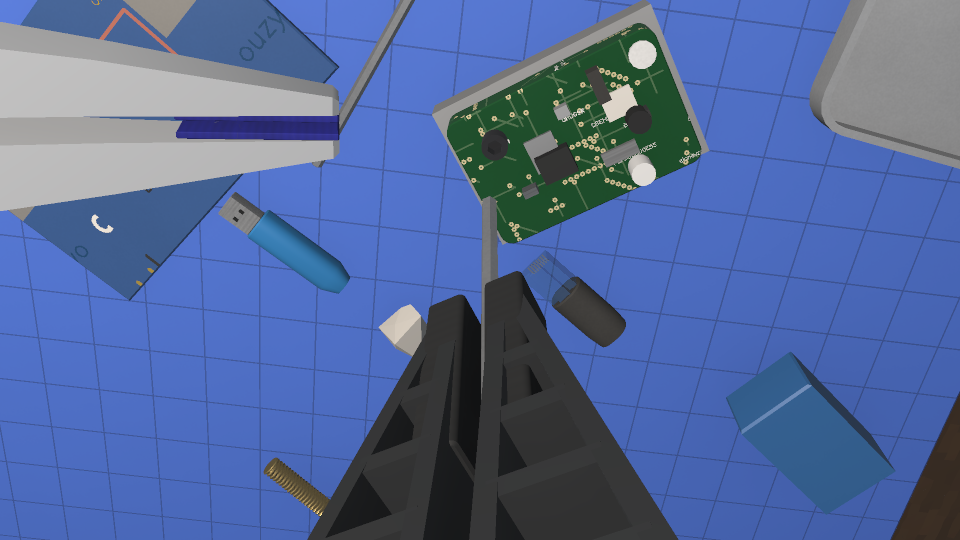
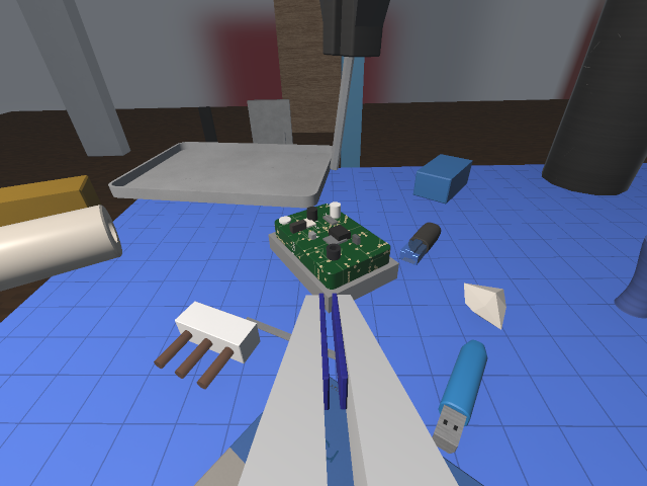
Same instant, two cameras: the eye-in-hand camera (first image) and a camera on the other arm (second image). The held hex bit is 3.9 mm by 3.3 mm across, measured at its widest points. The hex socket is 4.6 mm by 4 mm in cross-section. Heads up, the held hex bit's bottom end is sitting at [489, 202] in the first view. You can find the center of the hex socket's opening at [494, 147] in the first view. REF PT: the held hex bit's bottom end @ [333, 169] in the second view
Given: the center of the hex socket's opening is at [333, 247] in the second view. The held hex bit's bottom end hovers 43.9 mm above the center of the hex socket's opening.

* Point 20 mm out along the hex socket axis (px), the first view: [493, 169]
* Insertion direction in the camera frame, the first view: [0.02, -0.44, 0.90]
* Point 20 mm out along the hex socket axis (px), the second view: [333, 214]
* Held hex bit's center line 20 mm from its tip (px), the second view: [340, 122]
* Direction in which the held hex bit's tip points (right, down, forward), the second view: [-0.12, 0.84, 0.53]
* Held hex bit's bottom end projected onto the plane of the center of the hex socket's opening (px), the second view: [334, 248]
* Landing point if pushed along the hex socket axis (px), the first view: [492, 148]

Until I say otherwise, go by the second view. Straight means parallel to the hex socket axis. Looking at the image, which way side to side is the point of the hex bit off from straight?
Left

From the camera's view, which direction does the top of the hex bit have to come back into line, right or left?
Left

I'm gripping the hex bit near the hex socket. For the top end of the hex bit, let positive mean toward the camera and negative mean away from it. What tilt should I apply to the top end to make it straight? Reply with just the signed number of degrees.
2.4

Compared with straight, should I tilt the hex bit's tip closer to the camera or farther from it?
Farther from the camera.

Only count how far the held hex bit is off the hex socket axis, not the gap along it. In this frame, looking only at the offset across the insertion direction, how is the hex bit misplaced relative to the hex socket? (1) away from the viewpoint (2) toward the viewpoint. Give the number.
2

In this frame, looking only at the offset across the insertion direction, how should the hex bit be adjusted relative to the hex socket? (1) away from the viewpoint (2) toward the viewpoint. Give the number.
1

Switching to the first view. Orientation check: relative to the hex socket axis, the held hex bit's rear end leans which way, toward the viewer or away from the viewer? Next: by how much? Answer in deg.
8.1 degrees away
